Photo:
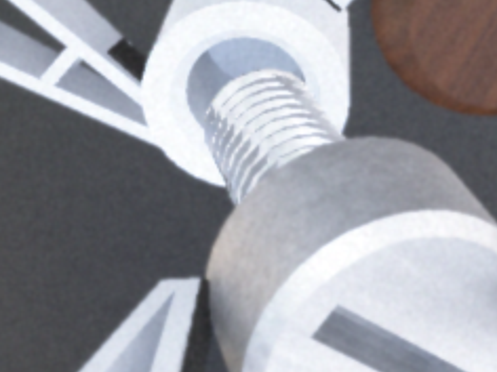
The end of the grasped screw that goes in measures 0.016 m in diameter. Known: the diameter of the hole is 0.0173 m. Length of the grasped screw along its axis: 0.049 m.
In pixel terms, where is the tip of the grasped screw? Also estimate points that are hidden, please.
(259, 119)
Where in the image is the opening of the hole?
(245, 99)
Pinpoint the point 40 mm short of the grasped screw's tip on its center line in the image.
(367, 301)
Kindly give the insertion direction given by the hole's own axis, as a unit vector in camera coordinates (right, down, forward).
[-0.01, -0.31, 0.95]
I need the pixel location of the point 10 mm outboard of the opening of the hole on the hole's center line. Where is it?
(238, 132)
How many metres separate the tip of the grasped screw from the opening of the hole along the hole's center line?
0.007 m
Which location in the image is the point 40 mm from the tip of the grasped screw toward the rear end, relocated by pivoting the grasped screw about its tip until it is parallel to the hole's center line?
(228, 306)
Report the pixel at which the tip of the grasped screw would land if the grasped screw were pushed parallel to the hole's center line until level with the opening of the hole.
(262, 96)
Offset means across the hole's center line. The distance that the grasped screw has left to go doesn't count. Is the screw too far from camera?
No
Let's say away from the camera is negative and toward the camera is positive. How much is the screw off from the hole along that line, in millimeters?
+1 mm
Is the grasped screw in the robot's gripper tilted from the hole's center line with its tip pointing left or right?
left
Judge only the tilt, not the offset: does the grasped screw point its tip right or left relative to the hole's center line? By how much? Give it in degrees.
left, 20.1°
